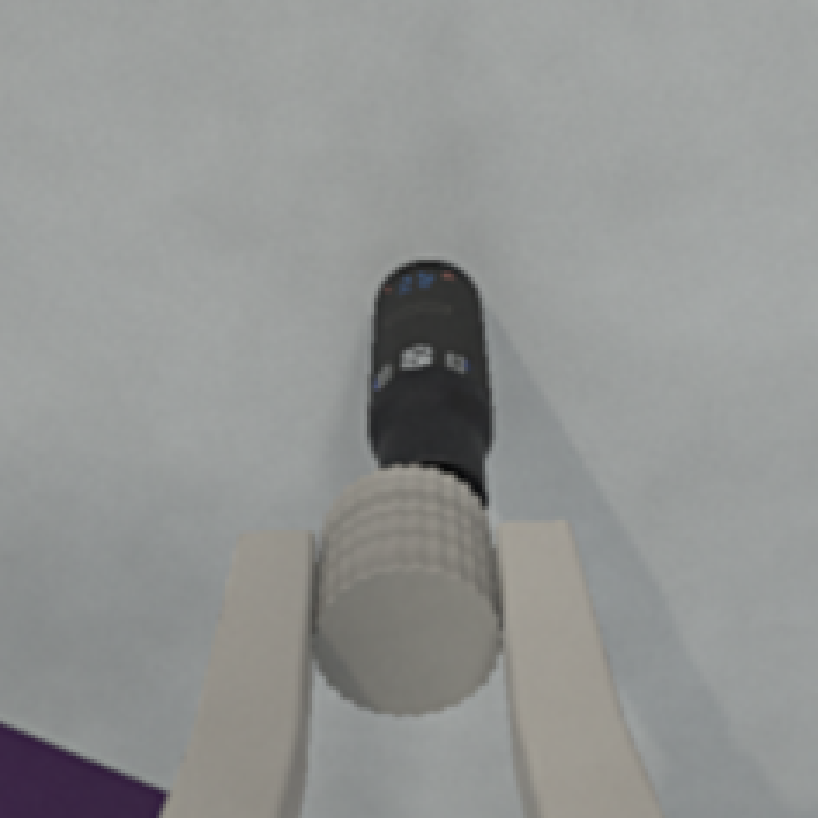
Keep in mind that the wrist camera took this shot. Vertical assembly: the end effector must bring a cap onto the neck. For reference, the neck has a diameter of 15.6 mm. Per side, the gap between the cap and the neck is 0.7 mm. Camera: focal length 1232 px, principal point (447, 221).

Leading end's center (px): (406, 536)
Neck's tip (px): (432, 504)
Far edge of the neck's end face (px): (433, 548)
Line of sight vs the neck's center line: 38°
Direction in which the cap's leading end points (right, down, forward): [-0.04, -0.40, 0.92]
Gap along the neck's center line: 8 mm
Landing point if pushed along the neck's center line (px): (406, 500)
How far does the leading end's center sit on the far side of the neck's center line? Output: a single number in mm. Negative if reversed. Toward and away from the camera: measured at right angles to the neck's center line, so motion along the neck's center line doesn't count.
-1
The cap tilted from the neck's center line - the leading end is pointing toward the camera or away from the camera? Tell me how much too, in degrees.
2° away
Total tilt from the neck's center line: 2°
